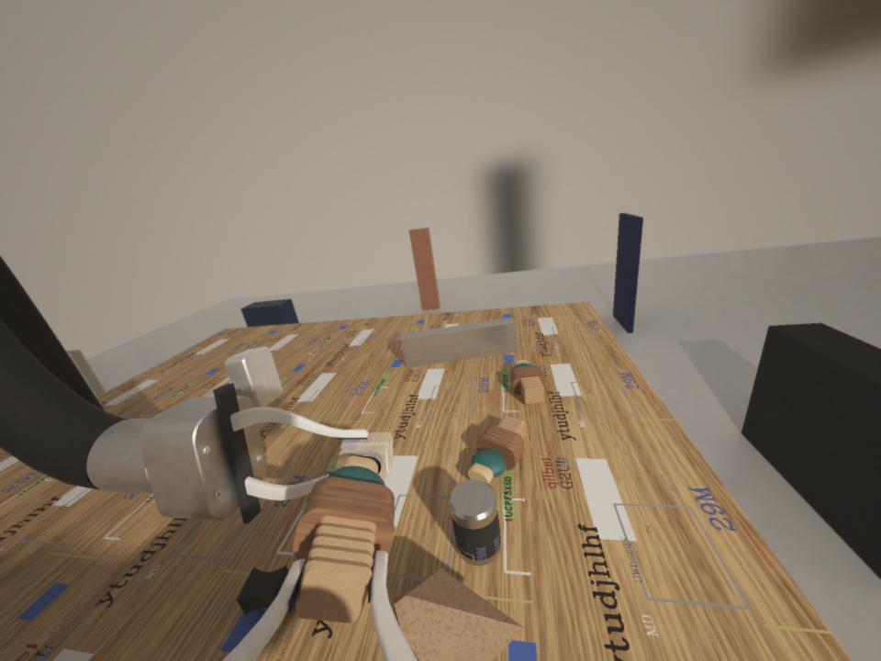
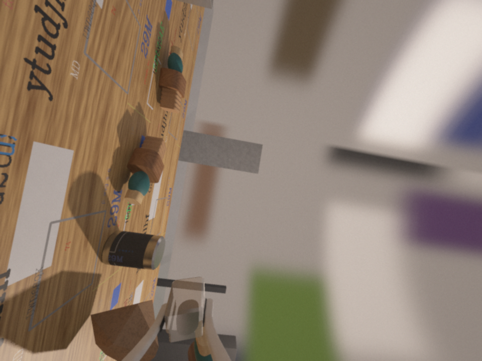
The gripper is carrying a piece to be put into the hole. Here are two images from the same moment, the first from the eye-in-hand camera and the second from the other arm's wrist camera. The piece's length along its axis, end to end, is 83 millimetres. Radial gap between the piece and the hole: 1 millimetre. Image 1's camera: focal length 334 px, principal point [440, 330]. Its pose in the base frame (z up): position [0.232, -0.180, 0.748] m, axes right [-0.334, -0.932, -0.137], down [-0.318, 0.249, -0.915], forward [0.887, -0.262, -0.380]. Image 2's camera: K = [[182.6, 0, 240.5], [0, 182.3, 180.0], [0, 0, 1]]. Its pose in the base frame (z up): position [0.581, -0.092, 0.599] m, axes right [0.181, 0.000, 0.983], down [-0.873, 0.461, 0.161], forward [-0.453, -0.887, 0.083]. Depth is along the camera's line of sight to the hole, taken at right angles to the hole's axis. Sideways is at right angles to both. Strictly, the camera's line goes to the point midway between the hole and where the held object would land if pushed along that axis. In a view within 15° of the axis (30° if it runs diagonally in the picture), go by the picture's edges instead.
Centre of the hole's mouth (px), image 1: [362, 467]
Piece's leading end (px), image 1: [359, 466]
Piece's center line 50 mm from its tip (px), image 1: [346, 529]
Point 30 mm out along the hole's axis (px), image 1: [351, 498]
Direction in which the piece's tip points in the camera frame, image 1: [-0.11, -0.18, 0.98]
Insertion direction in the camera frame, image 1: [-0.01, -0.20, 0.98]
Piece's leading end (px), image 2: [204, 332]
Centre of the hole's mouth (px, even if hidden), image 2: [188, 319]
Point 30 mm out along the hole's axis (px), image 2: [190, 351]
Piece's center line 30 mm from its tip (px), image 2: [207, 357]
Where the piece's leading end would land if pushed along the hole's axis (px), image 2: [203, 314]
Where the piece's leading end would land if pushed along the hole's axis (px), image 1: [365, 451]
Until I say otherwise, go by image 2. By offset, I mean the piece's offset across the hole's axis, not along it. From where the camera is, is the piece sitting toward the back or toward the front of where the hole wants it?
back
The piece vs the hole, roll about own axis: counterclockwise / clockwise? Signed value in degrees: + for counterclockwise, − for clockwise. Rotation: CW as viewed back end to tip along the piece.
-16
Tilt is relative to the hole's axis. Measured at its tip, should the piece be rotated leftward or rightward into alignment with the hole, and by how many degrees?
Rightward, 2°
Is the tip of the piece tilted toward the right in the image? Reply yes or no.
no
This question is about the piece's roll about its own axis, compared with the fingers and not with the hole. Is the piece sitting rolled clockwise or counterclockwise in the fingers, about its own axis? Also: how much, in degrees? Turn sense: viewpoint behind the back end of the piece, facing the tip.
Clockwise, 16°
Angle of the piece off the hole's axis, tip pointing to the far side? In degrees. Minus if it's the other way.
-6
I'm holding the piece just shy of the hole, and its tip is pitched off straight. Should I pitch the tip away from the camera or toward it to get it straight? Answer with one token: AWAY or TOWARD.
AWAY
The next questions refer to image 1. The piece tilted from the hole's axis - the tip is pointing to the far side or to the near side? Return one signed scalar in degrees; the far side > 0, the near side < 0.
4
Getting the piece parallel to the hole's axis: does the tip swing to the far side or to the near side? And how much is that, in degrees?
Near side, 4°
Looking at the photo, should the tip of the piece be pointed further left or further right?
It should be pointed further right.
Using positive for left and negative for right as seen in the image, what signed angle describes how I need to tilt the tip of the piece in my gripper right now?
-5°
